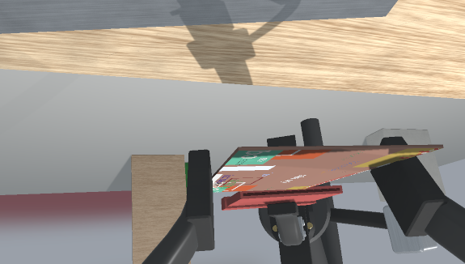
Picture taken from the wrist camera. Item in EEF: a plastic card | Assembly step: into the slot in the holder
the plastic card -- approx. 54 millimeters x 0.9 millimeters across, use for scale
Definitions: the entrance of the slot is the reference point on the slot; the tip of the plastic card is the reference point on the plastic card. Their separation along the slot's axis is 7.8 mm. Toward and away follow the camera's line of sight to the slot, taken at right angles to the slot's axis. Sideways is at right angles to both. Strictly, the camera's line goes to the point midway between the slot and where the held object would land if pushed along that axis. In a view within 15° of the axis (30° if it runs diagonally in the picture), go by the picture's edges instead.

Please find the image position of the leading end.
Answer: (253, 190)

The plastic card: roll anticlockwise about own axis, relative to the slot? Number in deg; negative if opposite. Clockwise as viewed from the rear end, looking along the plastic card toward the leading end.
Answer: -1

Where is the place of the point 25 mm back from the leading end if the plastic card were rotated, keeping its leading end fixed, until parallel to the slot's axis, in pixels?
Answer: (269, 181)

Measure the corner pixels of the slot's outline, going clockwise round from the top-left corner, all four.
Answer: (244, 193), (338, 187), (338, 190), (244, 196)

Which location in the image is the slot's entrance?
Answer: (293, 191)

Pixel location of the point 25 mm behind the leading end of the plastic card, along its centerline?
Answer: (268, 182)

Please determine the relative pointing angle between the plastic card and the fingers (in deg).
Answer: 55

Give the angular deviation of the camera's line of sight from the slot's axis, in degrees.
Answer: 24

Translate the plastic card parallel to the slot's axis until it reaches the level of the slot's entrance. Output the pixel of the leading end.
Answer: (249, 192)

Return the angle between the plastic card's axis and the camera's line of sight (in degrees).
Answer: 17

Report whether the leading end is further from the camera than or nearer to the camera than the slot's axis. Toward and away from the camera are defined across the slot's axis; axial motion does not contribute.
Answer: nearer

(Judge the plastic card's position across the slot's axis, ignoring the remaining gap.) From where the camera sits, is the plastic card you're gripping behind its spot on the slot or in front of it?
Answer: In front

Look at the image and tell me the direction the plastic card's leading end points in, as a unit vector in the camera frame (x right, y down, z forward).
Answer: [-0.17, 0.22, 0.96]

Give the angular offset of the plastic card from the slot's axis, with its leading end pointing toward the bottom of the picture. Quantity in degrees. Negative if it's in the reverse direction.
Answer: -1

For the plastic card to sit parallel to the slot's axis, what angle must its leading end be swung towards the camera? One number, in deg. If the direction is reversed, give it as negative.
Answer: 1
